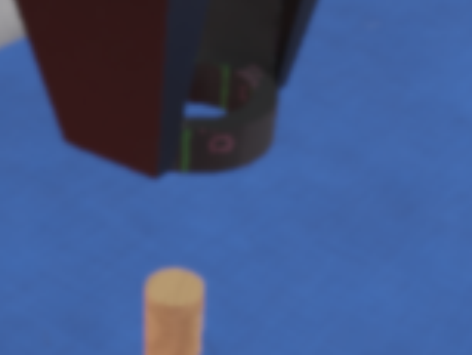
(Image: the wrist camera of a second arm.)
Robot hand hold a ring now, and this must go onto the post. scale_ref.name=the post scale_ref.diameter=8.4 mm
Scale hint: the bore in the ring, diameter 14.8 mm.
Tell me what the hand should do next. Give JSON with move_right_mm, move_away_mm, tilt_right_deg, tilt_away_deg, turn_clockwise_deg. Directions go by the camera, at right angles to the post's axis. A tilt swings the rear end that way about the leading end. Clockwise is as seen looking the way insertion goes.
{"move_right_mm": -1.0, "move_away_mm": -1.6, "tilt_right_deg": 0, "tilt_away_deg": 0, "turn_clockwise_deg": 0}
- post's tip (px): (175, 286)
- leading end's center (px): (189, 131)
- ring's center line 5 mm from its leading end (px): (192, 94)
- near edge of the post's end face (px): (174, 305)
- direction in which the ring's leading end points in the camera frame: [-0.07, 0.74, 0.67]
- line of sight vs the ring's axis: 61.6°
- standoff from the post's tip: 23.9 mm
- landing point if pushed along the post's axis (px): (182, 280)
